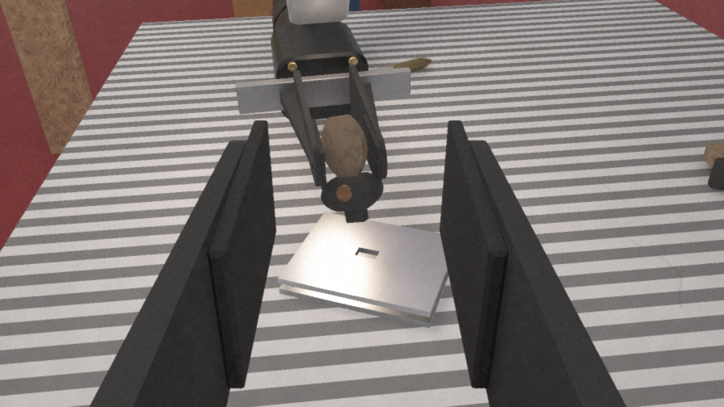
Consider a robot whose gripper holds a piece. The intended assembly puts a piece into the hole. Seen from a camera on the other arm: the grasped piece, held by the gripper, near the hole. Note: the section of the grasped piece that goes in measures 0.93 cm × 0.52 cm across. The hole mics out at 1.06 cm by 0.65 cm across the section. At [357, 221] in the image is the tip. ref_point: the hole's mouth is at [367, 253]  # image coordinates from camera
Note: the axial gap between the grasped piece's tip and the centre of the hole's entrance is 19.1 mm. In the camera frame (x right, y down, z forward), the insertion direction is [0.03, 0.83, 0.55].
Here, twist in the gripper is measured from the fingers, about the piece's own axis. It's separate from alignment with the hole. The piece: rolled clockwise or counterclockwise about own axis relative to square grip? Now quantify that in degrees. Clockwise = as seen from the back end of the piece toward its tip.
Clockwise, 31 degrees

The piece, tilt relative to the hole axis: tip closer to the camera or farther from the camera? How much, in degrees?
Closer, 22 degrees

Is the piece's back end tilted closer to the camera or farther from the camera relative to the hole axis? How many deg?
Farther, 22 degrees

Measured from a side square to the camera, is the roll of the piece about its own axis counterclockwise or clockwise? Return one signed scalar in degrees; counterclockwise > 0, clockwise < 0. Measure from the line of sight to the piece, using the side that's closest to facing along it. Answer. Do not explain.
-25

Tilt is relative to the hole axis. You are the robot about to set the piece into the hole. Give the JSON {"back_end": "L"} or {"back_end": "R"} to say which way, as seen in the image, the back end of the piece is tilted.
{"back_end": "L"}

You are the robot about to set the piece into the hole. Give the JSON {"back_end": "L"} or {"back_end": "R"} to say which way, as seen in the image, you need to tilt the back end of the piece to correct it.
{"back_end": "R"}

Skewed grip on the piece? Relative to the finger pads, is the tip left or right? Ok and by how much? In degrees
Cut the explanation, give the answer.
Right, 5 degrees
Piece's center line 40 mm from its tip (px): [342, 135]
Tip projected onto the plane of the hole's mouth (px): [358, 253]
